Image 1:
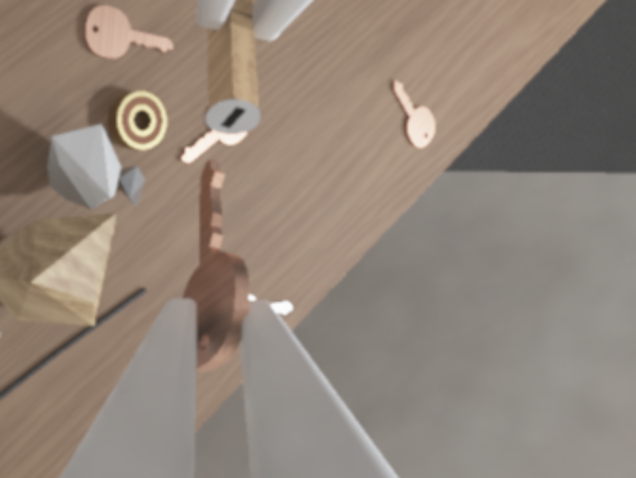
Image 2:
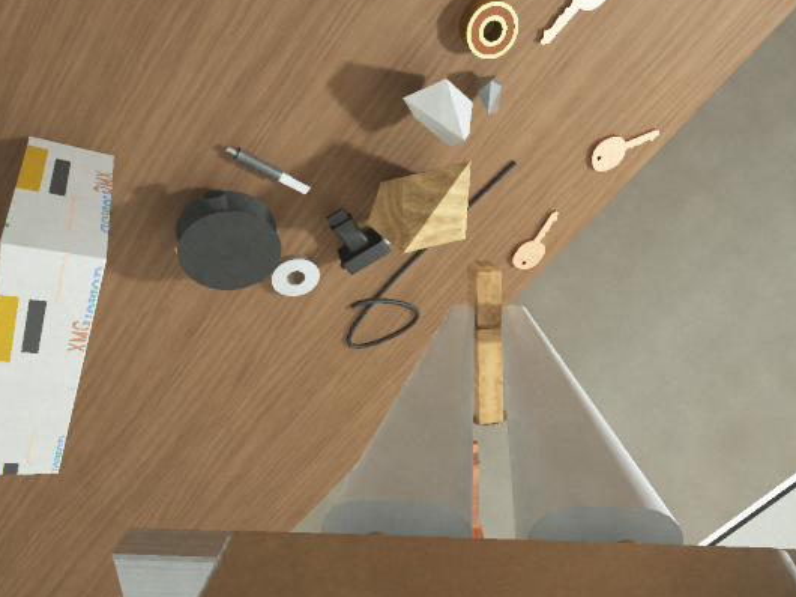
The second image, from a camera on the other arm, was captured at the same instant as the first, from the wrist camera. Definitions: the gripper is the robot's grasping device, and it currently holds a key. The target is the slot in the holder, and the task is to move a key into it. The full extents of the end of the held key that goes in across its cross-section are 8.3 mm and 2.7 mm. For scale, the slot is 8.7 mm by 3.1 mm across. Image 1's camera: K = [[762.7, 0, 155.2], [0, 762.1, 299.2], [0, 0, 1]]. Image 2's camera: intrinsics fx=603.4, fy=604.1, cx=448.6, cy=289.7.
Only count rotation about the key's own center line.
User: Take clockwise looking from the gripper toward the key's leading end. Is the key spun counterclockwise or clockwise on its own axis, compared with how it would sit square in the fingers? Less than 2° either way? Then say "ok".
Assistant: Clockwise
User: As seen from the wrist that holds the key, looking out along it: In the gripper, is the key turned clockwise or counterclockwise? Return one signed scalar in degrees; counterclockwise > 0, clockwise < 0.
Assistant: -28
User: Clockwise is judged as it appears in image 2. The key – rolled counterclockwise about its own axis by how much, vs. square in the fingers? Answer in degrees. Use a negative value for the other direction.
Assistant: 28
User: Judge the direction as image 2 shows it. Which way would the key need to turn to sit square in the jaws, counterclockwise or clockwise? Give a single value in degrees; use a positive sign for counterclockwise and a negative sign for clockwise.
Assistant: -28
